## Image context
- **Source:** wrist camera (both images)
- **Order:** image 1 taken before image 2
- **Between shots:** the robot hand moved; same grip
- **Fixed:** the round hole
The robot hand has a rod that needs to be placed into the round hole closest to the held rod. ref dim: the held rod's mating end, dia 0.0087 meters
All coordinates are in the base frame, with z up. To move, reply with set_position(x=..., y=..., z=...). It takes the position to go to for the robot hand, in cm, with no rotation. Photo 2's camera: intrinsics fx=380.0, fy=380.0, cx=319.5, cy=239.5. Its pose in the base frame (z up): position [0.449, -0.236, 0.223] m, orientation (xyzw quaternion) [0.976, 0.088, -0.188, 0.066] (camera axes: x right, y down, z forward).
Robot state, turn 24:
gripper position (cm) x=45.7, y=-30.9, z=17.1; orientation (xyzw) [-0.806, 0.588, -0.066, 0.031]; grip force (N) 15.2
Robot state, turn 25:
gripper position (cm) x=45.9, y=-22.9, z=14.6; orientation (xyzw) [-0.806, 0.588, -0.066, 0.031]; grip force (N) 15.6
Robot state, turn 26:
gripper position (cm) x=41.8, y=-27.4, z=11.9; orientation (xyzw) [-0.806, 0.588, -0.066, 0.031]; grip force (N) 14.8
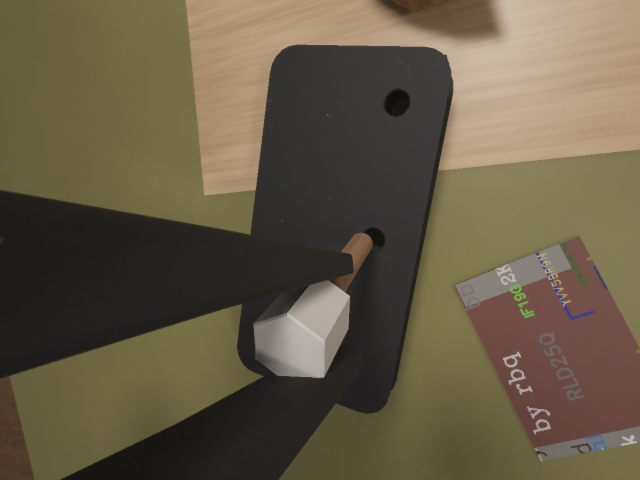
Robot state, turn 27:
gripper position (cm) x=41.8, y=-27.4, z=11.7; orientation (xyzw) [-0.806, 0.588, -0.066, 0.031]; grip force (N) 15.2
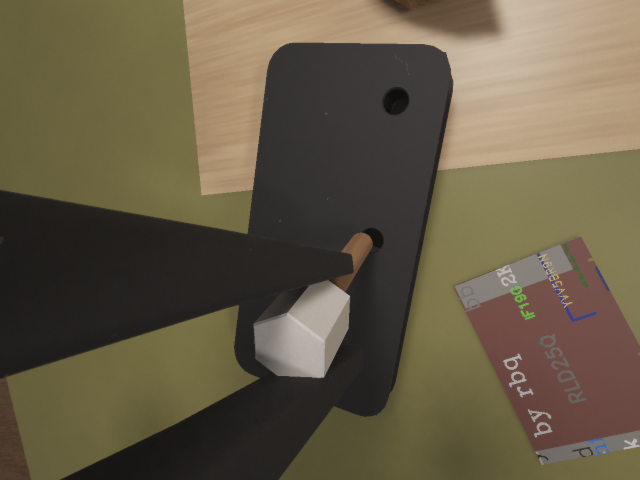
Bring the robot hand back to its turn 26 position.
set_position(x=41.8, y=-27.4, z=11.9)
